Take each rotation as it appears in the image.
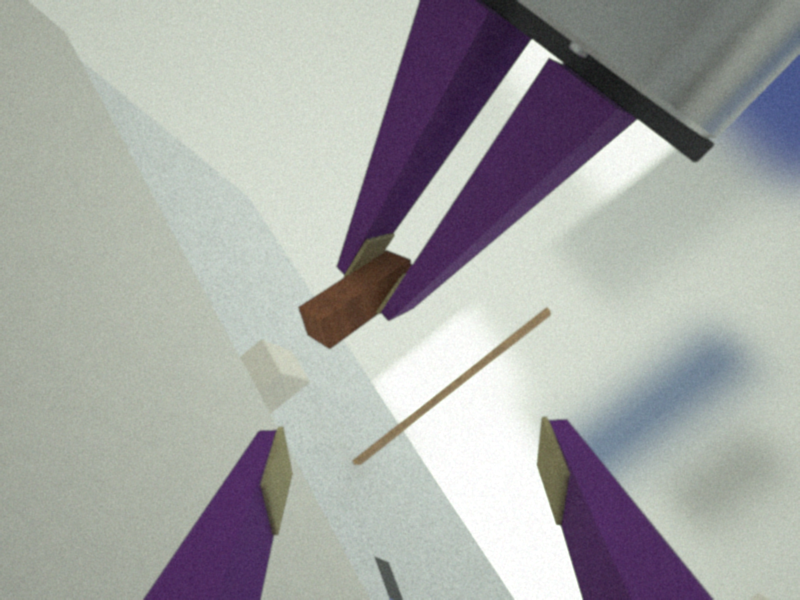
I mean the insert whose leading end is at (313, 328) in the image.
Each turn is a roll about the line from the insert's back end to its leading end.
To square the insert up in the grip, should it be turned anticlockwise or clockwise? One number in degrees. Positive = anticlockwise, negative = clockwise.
-30.7

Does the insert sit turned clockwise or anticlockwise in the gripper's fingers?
anticlockwise
